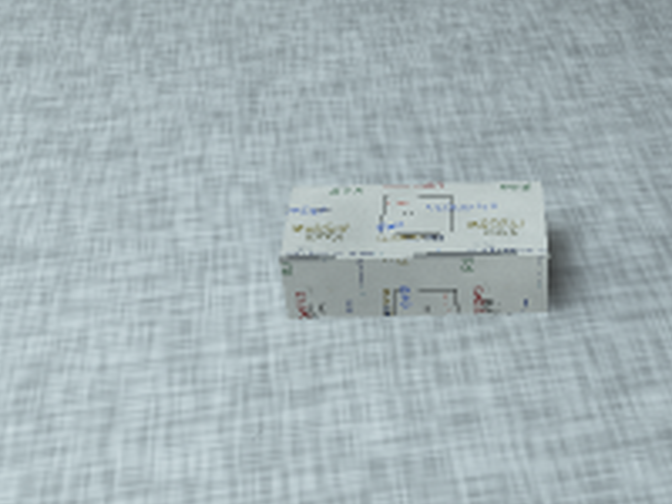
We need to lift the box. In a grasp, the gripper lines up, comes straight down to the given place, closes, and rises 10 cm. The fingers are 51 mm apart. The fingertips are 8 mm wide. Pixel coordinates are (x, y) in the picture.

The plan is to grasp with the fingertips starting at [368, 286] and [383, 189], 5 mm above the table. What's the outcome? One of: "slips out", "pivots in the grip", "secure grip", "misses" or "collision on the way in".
collision on the way in
